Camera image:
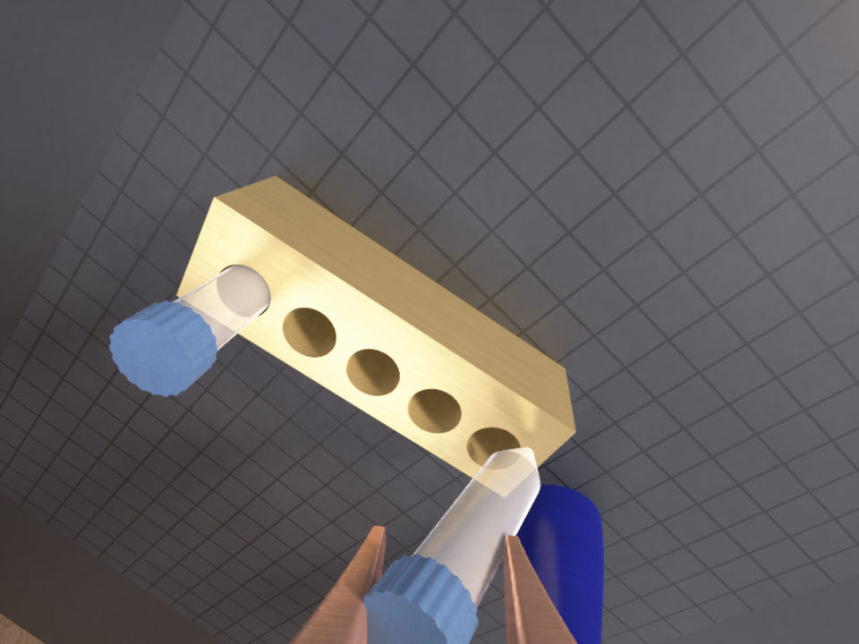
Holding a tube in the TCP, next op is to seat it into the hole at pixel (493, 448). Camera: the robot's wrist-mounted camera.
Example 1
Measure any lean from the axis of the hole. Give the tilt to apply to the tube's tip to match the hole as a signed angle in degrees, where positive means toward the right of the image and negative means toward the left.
-18°

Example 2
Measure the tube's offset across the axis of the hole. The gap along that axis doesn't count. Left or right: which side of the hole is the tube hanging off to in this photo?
right

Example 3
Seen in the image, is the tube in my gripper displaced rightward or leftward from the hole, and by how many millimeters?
Rightward, 11.4 mm

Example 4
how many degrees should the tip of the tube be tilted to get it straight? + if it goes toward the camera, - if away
+12°

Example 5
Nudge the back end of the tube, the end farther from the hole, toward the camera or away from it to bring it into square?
Away from it

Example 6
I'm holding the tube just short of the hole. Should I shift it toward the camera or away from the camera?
I should shift it away from the camera.

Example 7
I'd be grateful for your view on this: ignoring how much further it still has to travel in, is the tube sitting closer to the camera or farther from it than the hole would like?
closer
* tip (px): (527, 453)
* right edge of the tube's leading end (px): (533, 454)
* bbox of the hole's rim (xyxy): [466, 427, 521, 469]
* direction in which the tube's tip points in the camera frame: [0.48, -0.22, 0.85]
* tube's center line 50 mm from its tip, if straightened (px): (530, 594)
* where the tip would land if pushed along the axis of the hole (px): (527, 443)
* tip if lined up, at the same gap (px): (492, 458)
